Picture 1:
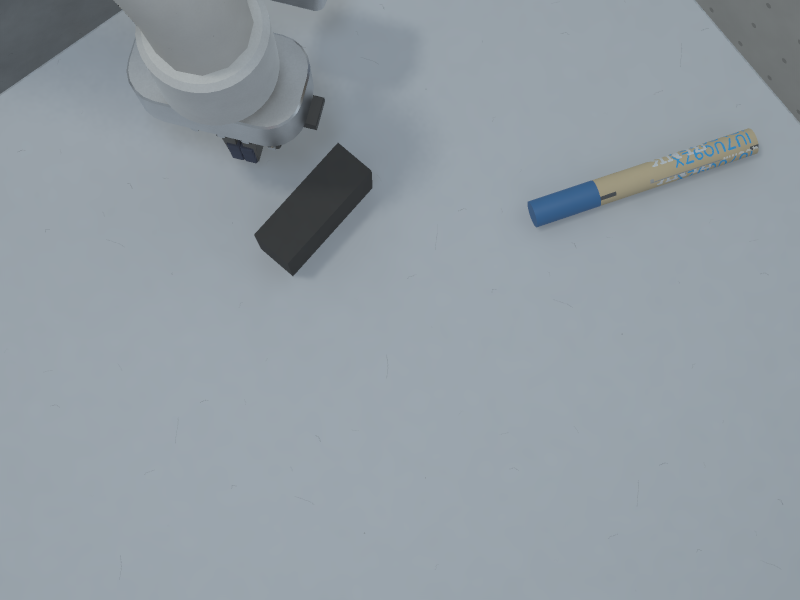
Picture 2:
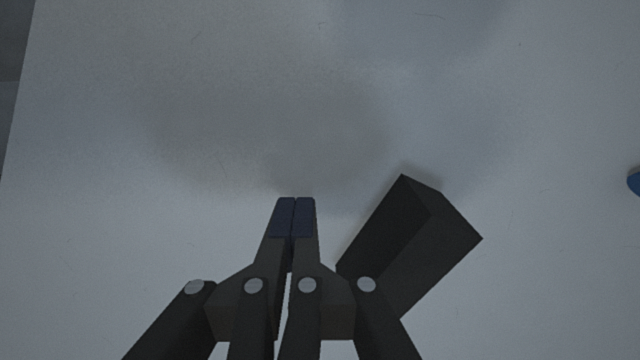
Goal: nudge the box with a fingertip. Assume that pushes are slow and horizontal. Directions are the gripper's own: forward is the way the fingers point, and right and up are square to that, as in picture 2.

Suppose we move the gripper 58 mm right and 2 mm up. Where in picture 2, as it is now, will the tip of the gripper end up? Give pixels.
(426, 208)

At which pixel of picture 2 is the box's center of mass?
(392, 254)

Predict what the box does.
It slides, and turns clockwise by about 25° (seen from above).

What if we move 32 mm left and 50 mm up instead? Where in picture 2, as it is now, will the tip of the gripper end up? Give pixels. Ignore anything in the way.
(197, 98)

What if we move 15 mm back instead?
(294, 236)

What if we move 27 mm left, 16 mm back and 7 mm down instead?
(228, 251)
